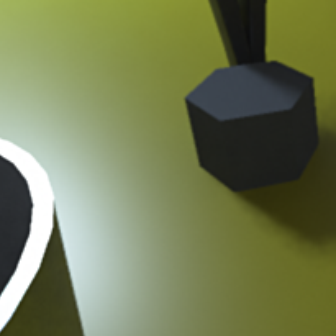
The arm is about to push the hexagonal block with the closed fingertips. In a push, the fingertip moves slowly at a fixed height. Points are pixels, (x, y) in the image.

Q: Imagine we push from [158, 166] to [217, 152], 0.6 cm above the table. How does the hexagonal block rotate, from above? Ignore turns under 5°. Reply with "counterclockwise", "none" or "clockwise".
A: none
